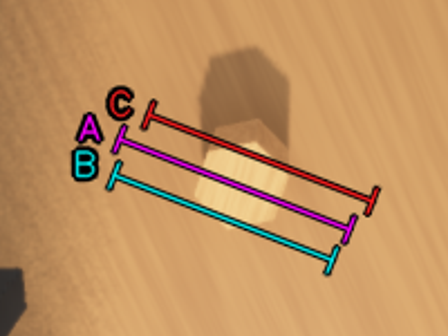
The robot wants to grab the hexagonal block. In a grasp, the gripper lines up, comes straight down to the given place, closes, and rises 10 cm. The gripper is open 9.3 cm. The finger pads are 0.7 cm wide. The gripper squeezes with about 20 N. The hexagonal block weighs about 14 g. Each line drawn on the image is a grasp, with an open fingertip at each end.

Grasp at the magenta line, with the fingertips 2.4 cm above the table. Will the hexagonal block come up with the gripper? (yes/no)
yes
